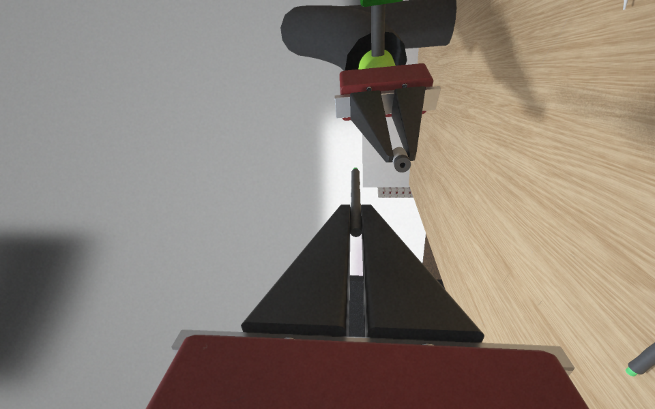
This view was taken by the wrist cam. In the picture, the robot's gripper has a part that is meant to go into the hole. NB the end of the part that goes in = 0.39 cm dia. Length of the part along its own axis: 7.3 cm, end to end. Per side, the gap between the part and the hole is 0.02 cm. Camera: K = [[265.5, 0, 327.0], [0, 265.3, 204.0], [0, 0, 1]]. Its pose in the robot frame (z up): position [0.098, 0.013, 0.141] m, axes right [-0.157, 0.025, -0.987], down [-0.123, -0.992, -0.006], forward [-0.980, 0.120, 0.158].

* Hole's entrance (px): (402, 165)
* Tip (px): (355, 169)
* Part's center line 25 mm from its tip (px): (355, 185)
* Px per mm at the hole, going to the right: 1.3
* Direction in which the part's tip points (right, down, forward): [0.09, -0.53, 0.84]
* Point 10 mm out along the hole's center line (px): (404, 170)
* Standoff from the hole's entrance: 18.8 mm
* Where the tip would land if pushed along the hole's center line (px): (355, 159)
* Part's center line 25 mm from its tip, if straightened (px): (355, 185)
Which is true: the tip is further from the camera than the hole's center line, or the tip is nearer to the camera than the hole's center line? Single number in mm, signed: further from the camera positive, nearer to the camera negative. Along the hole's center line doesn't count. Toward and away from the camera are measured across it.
-13.6
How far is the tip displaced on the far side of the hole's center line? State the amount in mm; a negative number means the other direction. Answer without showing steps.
-13.6
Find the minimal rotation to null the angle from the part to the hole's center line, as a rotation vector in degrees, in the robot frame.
[0, 0, 0]
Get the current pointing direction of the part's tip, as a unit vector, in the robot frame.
[-0.77, 0.63, 0.05]
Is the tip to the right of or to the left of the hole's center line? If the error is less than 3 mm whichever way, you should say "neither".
Left
